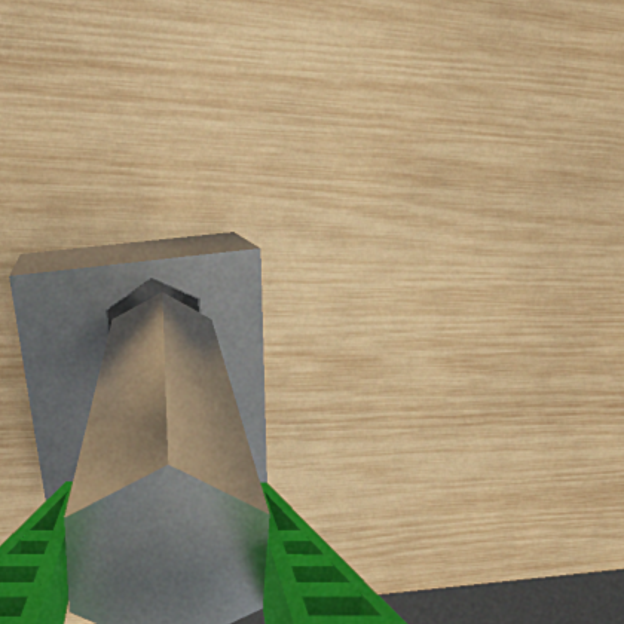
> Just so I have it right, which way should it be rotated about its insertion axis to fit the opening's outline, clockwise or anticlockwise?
Anticlockwise

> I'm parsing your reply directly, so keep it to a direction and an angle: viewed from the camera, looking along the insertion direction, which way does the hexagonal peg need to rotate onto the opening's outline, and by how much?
counterclockwise 5°

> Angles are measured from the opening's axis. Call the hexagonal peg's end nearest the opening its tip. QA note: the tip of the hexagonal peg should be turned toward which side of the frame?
Left

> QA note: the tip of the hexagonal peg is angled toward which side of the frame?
Right

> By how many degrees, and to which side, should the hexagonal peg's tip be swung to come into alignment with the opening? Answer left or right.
8 degrees, left
